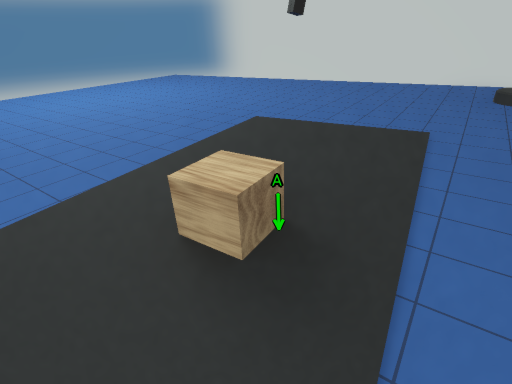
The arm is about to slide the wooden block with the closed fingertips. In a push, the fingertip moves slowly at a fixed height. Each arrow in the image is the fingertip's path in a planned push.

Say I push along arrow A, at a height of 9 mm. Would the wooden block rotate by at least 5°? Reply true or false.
true
